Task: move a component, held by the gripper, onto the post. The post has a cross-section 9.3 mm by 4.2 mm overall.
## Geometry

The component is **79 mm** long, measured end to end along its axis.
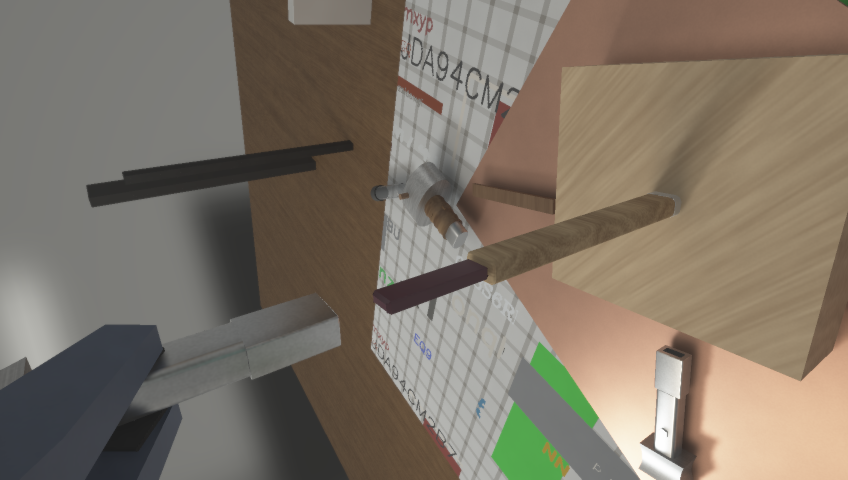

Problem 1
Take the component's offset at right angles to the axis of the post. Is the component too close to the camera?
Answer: No.

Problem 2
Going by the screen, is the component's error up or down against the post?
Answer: The error is up on the screen.

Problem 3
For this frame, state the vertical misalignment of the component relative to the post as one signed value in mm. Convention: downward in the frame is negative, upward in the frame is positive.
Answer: +1 mm

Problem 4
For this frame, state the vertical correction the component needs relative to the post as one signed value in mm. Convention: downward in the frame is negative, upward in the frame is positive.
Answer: -1 mm
